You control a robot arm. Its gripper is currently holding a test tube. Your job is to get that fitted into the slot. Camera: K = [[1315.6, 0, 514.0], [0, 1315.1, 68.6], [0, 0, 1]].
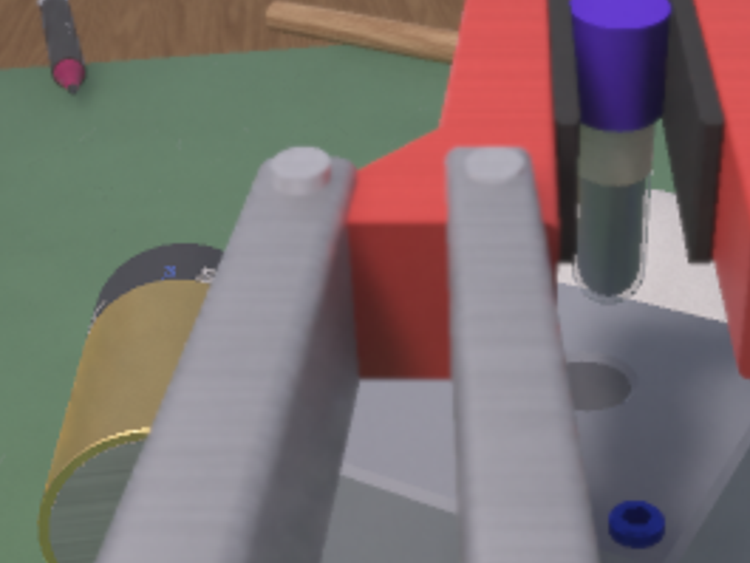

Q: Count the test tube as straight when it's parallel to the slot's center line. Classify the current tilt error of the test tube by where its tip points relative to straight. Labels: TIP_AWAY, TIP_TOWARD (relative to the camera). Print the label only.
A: TIP_AWAY
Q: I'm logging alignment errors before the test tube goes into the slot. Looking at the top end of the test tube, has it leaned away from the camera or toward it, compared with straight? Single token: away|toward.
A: toward
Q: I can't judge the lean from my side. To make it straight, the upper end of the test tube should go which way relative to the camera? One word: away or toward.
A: away
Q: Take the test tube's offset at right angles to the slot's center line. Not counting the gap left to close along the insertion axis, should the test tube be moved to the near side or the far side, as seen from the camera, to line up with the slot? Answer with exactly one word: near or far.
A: far
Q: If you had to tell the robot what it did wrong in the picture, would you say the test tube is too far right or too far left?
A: I'd say it's too far right.
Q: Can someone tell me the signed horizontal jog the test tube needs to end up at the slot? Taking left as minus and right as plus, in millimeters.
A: -3 mm
